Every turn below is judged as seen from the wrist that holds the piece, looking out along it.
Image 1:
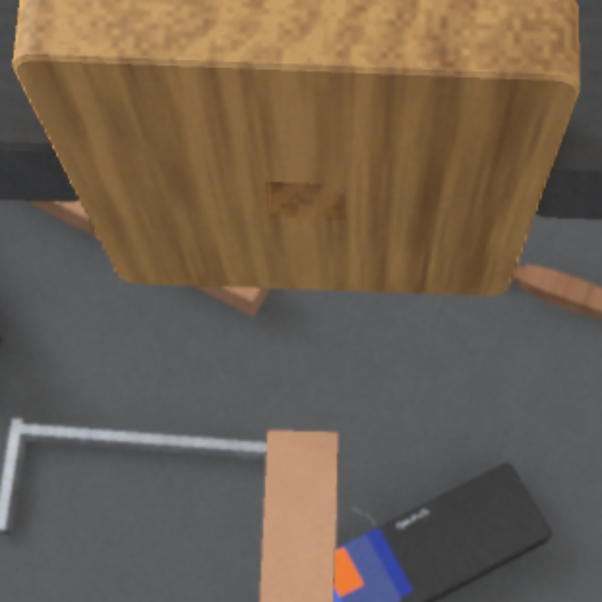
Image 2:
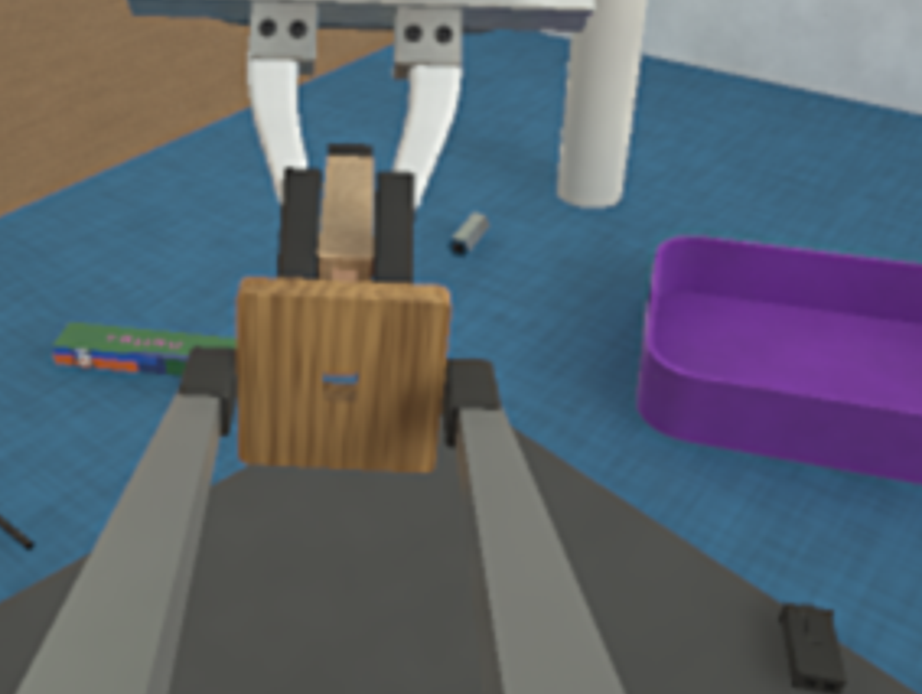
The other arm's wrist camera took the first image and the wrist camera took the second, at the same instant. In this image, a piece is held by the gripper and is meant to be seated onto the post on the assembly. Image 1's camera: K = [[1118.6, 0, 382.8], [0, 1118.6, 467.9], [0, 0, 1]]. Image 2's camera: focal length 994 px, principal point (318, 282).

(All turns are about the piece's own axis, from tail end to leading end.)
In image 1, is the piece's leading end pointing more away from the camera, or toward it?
Toward
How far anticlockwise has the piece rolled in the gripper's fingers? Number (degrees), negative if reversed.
0
